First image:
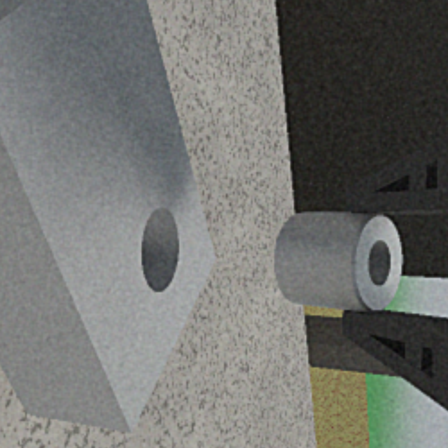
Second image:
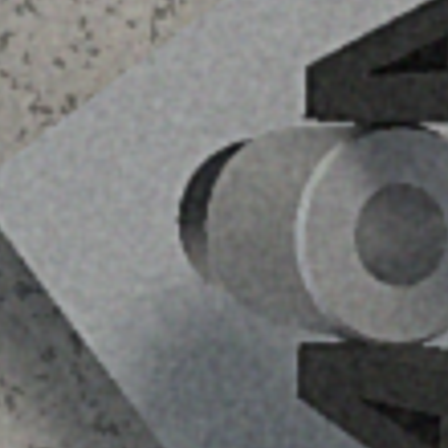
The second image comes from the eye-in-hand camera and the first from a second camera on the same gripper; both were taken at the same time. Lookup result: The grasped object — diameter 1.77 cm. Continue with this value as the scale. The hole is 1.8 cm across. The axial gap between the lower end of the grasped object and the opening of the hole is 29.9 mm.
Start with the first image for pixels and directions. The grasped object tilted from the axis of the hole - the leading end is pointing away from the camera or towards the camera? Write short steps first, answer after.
If it were straight, the grasped object would be seen about 76° from end-on
It's seen about 56° from end-on
Its rear end leans 76 - 56 = 20° towards the camera, so its leading end points away from the camera
So: Away
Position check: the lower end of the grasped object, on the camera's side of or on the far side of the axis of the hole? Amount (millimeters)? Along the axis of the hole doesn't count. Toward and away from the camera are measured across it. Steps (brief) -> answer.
Leading end at (301, 258), hole at (161, 249)
Gap along the axis ≈ 29.9 mm
Pushed straight in, it lands at (162, 252)
Its miss has a component of 1.5 px away from the camera
Scale that way ≈ 2.08 px/mm
Offset = 1.5 / 2.08 = 0.7 mm
So: Far side, 0.7 mm
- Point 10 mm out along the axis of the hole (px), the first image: (204, 251)
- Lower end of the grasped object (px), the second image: (298, 225)
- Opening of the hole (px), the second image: (262, 221)
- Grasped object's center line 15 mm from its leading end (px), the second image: (391, 234)
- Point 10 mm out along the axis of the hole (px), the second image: (275, 224)
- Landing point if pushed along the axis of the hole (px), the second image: (255, 216)
